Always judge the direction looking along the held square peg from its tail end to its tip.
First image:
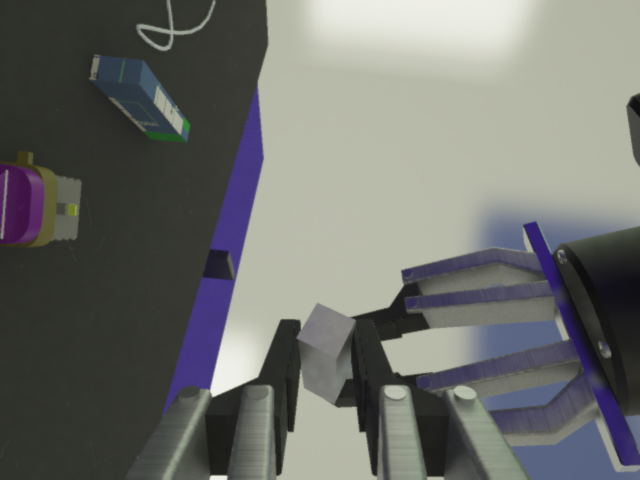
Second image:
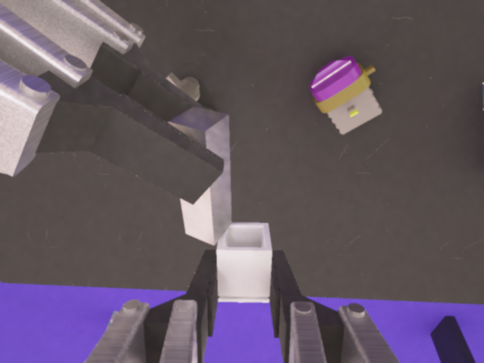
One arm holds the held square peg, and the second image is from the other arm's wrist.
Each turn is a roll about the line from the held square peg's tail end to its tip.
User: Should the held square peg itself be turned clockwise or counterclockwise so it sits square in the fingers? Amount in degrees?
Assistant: 27.2° counterclockwise
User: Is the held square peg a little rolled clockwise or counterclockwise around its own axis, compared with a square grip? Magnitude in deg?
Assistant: 27.2° clockwise
